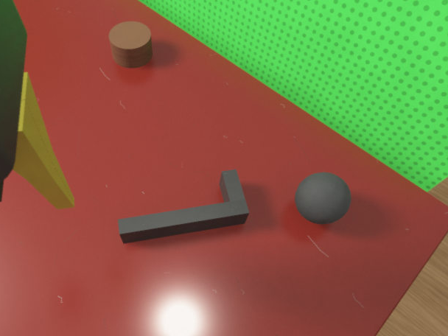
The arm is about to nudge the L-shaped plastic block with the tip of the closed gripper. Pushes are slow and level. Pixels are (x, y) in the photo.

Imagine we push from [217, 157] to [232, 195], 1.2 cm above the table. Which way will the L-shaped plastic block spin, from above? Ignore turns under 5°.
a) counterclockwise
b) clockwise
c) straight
b
